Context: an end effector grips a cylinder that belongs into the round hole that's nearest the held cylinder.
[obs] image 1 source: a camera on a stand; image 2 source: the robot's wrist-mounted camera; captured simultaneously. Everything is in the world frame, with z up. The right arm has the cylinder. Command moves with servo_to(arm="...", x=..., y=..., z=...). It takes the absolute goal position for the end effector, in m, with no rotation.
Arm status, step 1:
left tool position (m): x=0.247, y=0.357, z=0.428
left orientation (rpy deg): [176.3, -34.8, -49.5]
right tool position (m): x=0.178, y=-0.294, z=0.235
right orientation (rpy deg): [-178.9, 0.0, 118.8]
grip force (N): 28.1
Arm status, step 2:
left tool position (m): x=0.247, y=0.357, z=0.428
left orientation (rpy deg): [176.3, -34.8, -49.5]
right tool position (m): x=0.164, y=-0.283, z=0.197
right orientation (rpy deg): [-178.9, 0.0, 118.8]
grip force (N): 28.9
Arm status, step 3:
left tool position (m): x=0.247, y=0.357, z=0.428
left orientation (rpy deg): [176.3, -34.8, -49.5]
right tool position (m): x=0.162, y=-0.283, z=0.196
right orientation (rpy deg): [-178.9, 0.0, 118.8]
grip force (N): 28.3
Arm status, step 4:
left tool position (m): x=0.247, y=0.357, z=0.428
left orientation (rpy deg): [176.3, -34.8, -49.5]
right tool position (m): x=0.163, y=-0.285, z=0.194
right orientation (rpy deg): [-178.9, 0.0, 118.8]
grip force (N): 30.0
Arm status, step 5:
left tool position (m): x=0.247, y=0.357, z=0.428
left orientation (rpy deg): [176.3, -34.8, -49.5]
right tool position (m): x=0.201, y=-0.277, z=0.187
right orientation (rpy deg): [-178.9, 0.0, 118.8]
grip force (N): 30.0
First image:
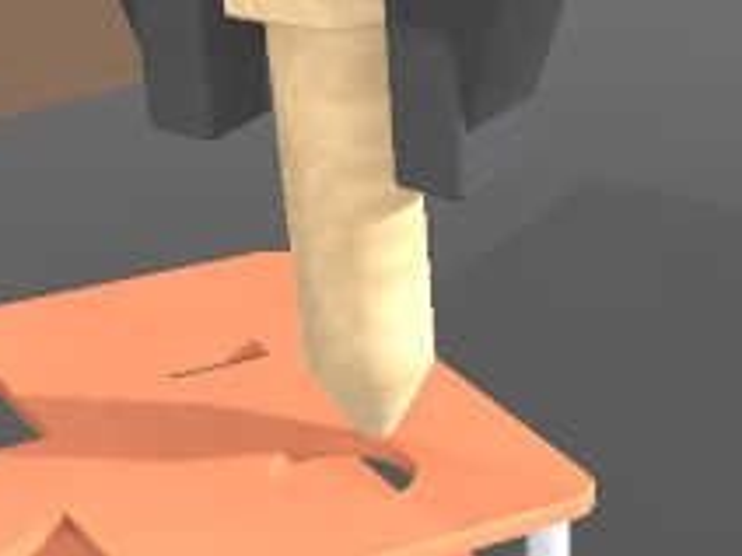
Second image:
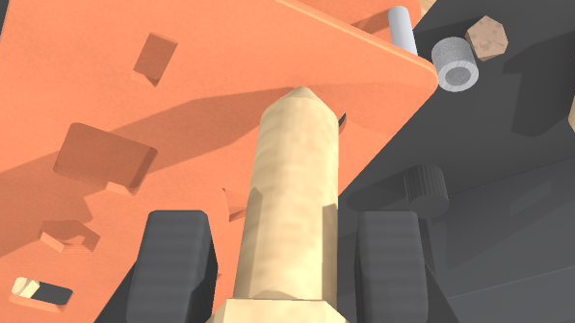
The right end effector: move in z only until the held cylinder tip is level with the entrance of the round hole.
servo_to(arm="right", x=0.201, y=-0.277, z=0.186)
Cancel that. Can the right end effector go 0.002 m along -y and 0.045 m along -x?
servo_to(arm="right", x=0.156, y=-0.279, z=0.187)
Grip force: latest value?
30.0 N
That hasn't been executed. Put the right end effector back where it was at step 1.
servo_to(arm="right", x=0.178, y=-0.294, z=0.235)
